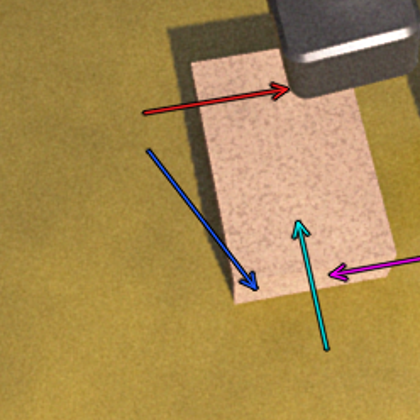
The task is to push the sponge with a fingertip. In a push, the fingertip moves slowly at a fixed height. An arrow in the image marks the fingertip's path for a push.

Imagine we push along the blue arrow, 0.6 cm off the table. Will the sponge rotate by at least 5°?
Yes

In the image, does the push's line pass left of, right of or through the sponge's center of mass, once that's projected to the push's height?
Left of it

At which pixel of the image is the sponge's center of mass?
(288, 169)

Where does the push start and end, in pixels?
From (148, 150) to (255, 287)
